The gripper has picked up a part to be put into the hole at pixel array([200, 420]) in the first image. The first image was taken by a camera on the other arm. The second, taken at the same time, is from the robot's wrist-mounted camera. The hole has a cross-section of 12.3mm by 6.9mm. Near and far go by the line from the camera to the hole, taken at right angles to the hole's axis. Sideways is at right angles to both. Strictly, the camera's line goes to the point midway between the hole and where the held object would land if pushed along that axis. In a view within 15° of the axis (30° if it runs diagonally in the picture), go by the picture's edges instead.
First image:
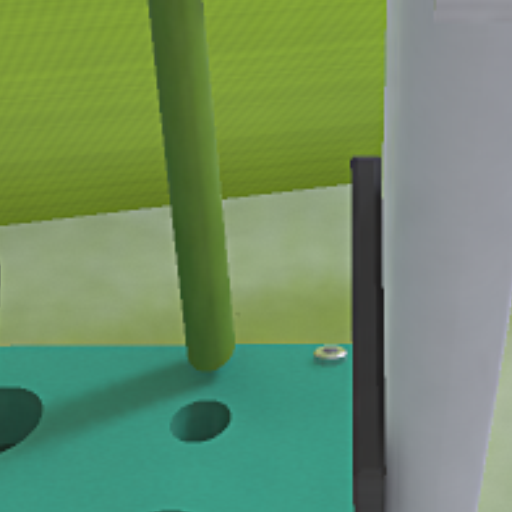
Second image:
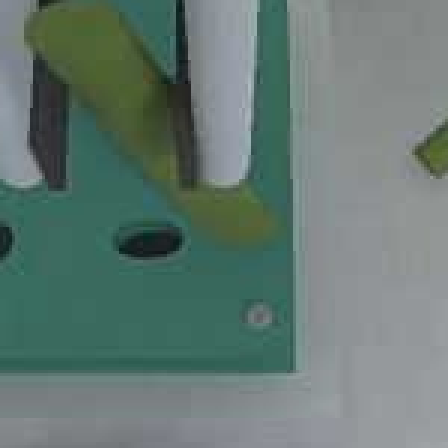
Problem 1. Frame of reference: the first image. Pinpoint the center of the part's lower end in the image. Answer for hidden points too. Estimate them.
[211, 347]
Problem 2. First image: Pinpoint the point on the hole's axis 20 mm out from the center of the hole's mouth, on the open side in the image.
[189, 254]
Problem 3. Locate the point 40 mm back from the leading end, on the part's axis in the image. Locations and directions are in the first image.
[179, 36]
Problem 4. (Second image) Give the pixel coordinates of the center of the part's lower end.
[242, 228]
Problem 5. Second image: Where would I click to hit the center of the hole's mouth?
[147, 238]
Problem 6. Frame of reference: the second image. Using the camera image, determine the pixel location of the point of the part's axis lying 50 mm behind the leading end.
[146, 115]
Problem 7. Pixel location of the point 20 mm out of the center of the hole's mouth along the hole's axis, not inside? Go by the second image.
[128, 202]
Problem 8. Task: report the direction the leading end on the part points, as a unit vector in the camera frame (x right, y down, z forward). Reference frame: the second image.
[0.24, 0.37, 0.90]
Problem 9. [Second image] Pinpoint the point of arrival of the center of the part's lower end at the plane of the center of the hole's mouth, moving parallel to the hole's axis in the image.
[243, 233]
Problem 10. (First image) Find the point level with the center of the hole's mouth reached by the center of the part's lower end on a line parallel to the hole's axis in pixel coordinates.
[212, 367]
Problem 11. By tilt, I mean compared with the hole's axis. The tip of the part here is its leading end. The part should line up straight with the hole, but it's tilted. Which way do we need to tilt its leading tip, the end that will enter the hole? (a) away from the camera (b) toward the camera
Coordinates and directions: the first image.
b
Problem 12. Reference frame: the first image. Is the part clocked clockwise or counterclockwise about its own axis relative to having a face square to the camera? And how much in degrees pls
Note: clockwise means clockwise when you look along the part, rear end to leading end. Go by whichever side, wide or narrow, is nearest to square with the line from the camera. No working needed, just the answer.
clockwise, 9°
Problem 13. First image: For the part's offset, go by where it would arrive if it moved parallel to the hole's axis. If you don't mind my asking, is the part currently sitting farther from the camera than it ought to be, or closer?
farther
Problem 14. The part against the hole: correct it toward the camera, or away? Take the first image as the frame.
toward the camera
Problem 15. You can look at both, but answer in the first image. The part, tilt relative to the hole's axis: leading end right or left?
right
